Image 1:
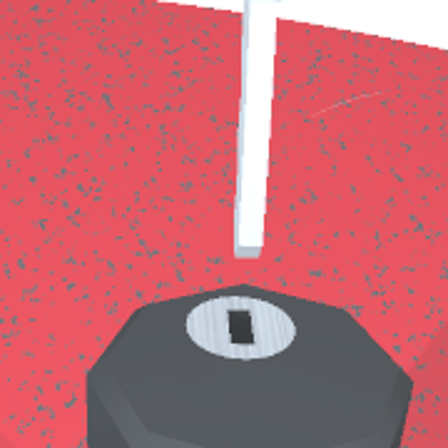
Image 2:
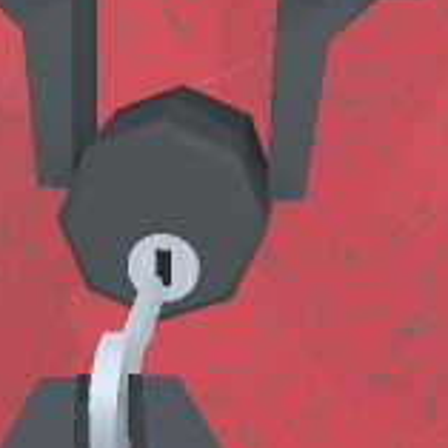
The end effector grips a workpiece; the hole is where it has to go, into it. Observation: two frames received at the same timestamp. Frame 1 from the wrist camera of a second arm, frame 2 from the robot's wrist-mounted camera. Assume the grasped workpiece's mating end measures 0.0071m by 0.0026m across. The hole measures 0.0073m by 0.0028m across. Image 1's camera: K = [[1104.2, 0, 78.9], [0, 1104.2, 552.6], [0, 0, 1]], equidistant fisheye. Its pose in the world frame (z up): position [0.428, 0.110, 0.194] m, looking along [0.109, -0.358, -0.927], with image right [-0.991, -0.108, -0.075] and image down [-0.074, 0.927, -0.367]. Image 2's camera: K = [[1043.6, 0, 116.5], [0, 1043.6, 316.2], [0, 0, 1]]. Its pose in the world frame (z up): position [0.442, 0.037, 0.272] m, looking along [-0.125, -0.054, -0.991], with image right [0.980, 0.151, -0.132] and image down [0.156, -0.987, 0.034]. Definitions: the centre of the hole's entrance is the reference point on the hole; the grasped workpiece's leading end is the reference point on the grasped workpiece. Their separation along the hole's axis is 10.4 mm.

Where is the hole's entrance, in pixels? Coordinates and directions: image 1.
(240,326)
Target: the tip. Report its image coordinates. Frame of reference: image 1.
(246,252)
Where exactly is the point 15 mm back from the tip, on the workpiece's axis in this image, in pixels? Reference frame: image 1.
(253,133)
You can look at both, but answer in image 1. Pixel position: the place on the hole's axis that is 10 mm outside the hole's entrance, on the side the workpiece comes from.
(245,255)
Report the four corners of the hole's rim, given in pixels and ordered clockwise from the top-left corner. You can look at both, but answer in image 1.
(226,309), (249,310), (254,344), (230,344)
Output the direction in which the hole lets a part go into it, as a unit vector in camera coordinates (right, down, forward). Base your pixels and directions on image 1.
[0.03, 0.69, 0.72]
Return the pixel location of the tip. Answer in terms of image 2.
(154,289)
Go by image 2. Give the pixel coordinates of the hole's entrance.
(163,267)
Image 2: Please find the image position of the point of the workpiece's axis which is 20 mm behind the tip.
(136,338)
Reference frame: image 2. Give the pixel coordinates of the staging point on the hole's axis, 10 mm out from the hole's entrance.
(155,288)
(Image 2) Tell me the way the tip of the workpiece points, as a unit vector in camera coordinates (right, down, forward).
[0.17, -0.41, 0.90]
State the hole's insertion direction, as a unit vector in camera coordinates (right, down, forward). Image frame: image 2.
[0.18, -0.40, 0.90]
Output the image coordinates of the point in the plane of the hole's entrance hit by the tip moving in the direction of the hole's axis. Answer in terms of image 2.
(163,267)
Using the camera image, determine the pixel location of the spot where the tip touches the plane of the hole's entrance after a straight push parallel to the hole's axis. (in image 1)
(240,327)
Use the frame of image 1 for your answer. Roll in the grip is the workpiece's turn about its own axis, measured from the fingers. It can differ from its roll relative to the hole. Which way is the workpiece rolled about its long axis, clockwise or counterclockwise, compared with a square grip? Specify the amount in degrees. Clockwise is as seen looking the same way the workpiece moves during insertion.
0.3° clockwise
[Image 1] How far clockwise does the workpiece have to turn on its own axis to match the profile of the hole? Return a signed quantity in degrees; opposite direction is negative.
0.0
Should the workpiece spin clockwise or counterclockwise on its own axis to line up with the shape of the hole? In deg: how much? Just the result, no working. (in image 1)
0.0°
